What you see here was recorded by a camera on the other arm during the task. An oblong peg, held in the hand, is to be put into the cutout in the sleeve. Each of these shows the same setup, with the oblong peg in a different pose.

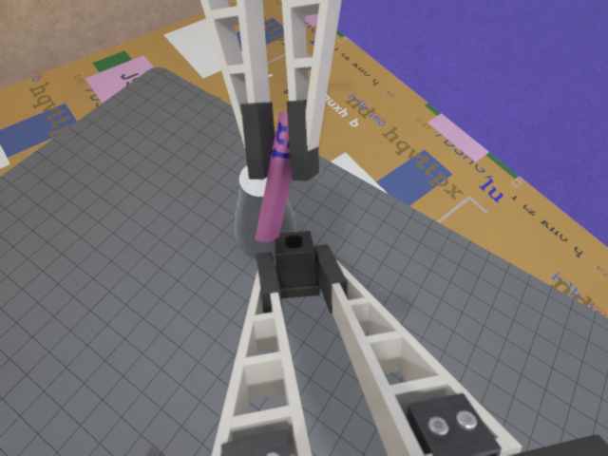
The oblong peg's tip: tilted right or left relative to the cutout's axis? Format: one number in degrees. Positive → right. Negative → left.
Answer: -16
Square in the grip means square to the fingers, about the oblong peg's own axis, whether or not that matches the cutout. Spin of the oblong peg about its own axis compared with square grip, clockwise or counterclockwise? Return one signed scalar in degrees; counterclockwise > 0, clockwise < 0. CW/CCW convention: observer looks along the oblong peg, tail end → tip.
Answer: -2
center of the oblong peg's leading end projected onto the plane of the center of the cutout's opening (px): (268, 243)
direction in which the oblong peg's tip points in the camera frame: [-0.22, 0.93, 0.30]
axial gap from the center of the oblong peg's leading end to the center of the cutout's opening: 0.0035 m

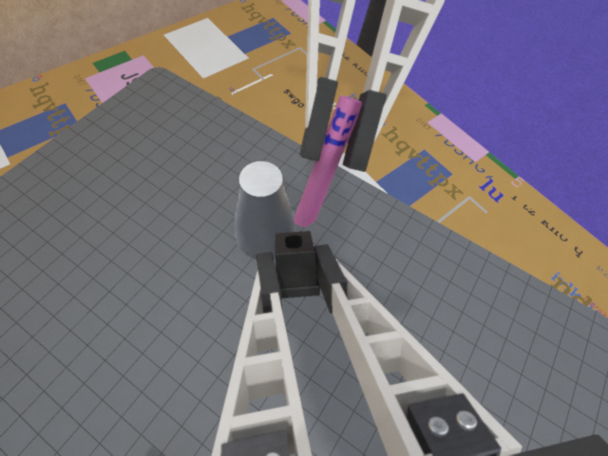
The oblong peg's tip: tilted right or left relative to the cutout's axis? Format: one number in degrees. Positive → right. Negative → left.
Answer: -22
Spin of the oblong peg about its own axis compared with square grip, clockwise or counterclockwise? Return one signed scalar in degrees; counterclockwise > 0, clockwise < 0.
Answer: -27
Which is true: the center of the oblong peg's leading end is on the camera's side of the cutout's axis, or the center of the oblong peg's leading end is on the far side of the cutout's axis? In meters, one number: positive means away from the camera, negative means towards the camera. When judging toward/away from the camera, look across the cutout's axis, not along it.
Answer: -0.0005
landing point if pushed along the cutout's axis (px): (305, 241)
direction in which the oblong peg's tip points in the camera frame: [-0.33, 0.84, 0.42]
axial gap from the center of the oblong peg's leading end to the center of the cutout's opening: 0.0114 m

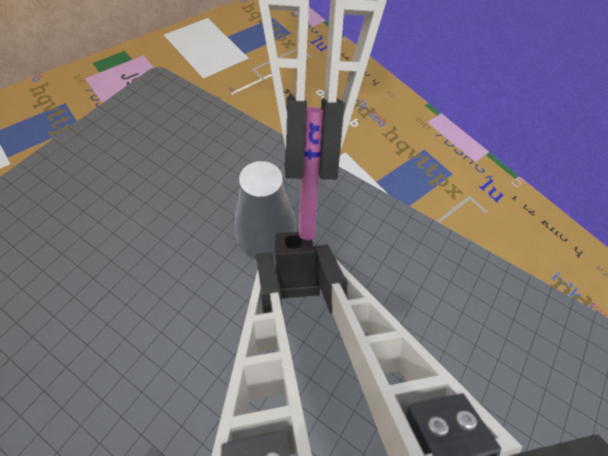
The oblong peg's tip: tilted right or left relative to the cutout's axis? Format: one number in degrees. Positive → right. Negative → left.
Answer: -6
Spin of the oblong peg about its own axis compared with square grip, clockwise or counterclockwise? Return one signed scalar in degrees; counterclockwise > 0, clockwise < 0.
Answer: 0
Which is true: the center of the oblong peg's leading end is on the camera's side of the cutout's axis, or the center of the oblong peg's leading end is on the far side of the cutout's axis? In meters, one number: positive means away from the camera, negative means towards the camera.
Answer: 0.0036
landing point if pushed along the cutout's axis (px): (306, 238)
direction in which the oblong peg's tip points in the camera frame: [-0.05, 0.90, 0.43]
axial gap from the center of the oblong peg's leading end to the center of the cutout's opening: 0.0035 m

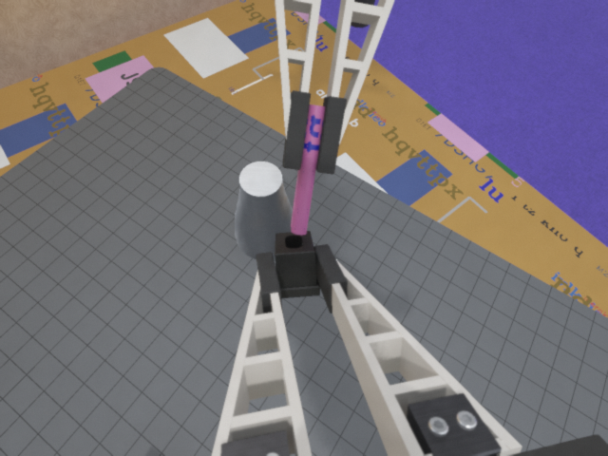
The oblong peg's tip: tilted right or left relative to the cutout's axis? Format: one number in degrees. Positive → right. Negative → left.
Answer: -11
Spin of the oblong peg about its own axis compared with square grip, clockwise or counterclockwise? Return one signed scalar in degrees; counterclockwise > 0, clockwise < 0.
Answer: 0
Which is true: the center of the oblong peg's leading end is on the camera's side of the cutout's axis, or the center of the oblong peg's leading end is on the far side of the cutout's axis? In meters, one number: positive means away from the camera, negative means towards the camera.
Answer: 0.0032
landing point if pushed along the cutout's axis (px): (298, 238)
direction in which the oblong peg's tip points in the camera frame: [-0.14, 0.94, 0.31]
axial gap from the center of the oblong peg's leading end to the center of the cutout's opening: 0.0055 m
